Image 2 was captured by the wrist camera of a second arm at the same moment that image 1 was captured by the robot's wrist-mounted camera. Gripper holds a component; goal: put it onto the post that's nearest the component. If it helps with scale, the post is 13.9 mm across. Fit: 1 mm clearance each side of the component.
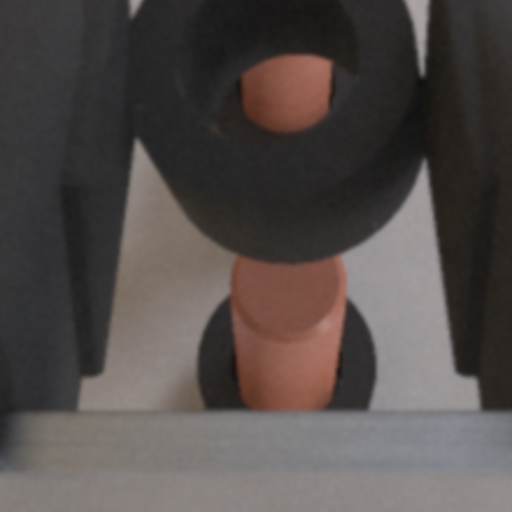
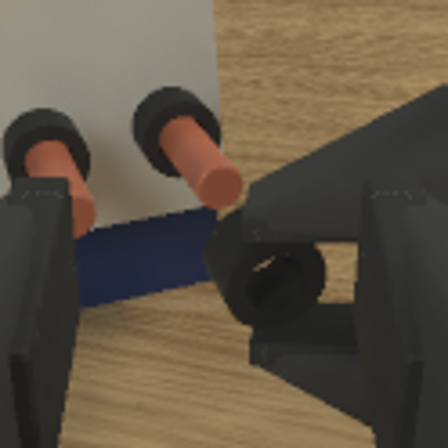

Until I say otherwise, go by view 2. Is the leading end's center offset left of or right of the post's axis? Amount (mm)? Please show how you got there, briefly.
Leading end at [252, 245], post at [221, 187]
Gap along the axis ≈ 37.2 mm
Pushed straight on, it lands at [209, 189]
Its miss has a component of 11.9 px left
Scale that way ≈ 3.39 px/mm
Offset = 11.9 / 3.39 = 3.5 mm
=> 3.5 mm left
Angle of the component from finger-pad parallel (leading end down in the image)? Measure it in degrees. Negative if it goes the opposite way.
-8
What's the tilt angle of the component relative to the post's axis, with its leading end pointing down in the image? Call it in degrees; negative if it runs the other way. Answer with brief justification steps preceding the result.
Leading end at [252, 245]
10 mm back along its center line: [266, 267]
If it were straight, that would be at [266, 262]
The difference has a component of 5.2 px down in the image
At about 3.7 px/mm, that's 5.2 / 3.7 = 1.4 mm
Its back end leans asin(1.4 / 10) = 8° that way, so its leading end points up in the image
=> -8
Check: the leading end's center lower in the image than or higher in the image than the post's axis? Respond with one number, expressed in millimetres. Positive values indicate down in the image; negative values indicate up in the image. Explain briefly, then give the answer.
Leading end at [252, 245], post at [221, 187]
Gap along the axis ≈ 37.2 mm
Pushed straight on, it lands at [209, 189]
Its miss has a component of 0.0 px down in the image
Scale that way ≈ 3.25 px/mm
Offset = 0.0 / 3.25 = 0.0 mm
=> 0.0
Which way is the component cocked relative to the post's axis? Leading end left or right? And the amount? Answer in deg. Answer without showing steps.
1° left
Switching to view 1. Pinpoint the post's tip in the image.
[288, 281]
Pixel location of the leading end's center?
[293, 131]
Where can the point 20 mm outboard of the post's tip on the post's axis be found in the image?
[289, 225]
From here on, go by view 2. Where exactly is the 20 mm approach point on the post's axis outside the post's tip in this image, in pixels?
[243, 215]
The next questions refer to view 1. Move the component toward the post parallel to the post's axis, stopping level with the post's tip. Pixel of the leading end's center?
[290, 251]
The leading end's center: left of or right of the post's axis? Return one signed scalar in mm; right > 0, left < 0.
0.2
